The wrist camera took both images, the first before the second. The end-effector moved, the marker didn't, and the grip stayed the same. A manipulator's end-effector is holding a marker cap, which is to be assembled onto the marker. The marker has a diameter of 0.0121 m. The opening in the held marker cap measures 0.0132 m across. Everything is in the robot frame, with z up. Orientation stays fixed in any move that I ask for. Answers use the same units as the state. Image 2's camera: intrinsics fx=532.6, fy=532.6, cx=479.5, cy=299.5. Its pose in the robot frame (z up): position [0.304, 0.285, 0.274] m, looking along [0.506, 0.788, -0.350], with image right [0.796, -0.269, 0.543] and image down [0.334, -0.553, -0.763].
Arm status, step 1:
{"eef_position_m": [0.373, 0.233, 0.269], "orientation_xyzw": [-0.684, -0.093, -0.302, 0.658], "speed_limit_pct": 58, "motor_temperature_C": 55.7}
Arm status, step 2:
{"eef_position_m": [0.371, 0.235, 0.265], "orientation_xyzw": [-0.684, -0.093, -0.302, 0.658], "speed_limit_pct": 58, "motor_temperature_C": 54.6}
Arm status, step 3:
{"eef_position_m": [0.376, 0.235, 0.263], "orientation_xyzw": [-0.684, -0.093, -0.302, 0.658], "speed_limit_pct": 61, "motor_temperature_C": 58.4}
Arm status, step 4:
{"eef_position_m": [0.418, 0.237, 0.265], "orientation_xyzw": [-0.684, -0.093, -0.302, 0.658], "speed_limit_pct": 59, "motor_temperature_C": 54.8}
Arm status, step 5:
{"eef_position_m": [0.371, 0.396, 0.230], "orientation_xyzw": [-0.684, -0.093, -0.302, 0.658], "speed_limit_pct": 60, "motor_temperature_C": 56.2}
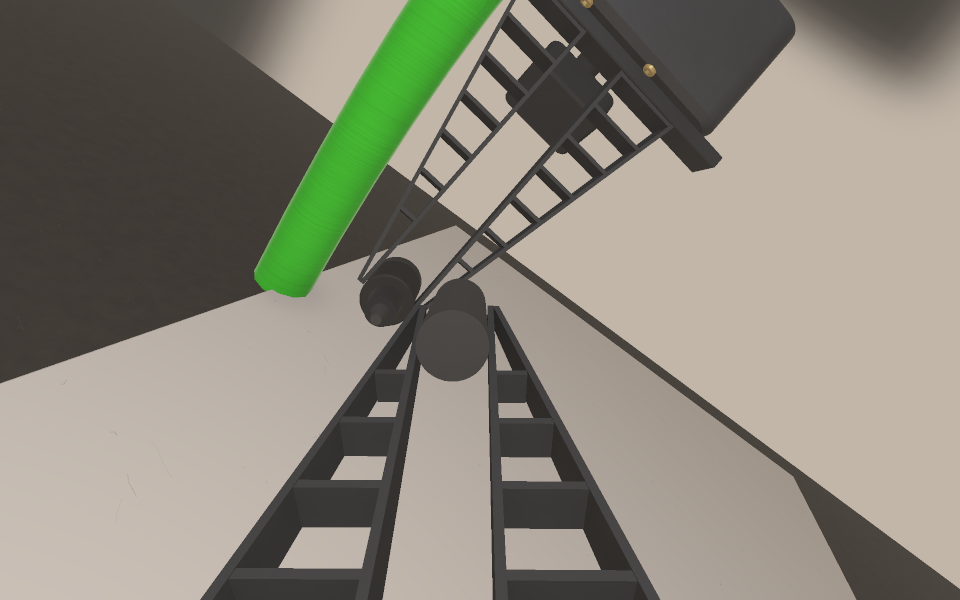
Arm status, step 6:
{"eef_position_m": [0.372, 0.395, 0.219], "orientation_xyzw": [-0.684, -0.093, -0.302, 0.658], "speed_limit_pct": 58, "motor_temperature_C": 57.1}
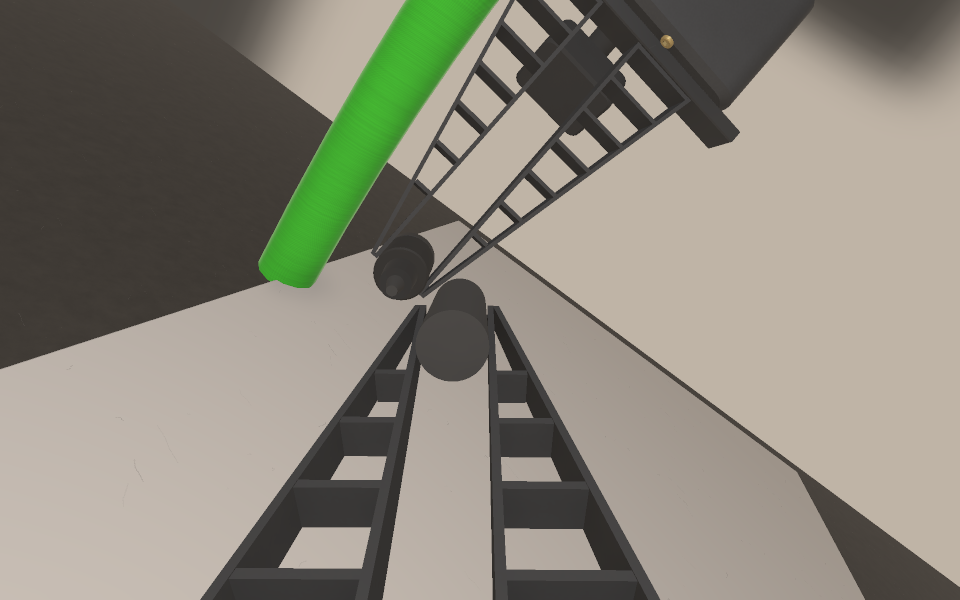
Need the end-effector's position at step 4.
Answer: [0.418, 0.237, 0.265]
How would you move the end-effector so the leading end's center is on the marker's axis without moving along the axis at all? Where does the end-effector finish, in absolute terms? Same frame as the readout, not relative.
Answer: [0.353, 0.402, 0.210]
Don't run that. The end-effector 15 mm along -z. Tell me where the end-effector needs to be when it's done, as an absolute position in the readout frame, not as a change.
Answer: [0.372, 0.395, 0.204]
